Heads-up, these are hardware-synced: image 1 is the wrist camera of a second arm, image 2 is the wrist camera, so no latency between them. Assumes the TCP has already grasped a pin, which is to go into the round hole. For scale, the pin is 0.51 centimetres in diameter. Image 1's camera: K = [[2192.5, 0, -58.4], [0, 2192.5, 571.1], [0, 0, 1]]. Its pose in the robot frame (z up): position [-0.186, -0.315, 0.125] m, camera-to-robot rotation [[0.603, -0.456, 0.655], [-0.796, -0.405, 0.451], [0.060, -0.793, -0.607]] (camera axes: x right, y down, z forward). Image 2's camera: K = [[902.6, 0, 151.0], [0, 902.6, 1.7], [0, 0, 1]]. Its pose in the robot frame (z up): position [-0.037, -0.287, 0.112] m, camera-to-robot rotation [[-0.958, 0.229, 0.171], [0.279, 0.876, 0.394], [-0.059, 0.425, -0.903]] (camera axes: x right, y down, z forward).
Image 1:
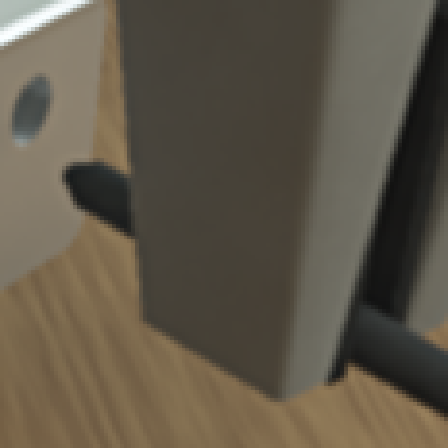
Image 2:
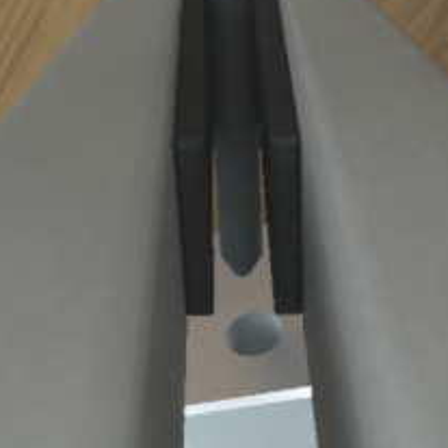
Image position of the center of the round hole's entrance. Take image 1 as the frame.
(31, 110)

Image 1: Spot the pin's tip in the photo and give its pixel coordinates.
(69, 173)

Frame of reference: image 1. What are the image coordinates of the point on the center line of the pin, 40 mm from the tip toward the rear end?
(388, 352)

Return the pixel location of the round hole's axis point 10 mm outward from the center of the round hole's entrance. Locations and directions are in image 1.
(117, 142)

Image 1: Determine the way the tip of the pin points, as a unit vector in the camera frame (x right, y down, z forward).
[-0.66, -0.49, 0.57]

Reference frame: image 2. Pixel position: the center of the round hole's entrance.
(253, 333)

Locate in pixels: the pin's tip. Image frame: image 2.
(242, 270)

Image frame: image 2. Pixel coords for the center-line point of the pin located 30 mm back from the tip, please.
(232, 48)

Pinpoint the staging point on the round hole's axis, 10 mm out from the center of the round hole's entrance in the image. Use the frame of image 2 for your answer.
(232, 267)

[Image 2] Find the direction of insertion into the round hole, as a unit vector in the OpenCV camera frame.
[0.28, 0.88, 0.39]

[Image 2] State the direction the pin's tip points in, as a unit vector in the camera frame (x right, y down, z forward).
[0.08, 0.90, 0.42]

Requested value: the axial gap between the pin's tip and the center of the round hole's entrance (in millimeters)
5.1 mm

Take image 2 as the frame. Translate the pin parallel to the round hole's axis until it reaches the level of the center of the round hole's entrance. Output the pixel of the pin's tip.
(252, 302)

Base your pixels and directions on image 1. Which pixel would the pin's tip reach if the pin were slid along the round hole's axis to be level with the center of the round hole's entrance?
(27, 156)

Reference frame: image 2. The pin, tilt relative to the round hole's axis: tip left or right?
left

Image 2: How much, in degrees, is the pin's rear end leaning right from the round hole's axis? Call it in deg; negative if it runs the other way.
11.6

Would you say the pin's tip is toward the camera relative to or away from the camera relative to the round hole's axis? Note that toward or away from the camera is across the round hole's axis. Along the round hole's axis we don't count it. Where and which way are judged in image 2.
away

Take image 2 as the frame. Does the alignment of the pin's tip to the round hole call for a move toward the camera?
yes

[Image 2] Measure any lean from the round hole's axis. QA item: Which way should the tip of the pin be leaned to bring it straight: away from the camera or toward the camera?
The tip should be leaned 2.1° toward the camera.

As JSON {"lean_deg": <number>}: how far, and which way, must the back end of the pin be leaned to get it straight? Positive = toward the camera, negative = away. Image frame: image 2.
{"lean_deg": -2.1}
